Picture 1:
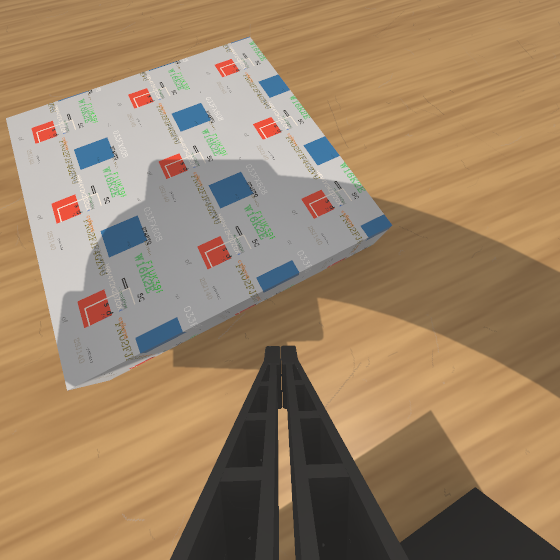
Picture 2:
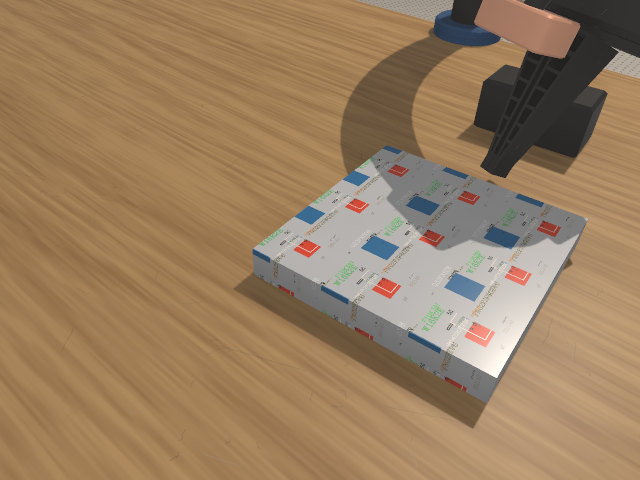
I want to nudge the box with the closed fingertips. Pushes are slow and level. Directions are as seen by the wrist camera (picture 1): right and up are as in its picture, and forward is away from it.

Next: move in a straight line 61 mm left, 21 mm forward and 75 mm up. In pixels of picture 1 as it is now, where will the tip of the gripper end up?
[174, 220]

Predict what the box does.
It slides, and turns clockwise by about 15° (seen from above).
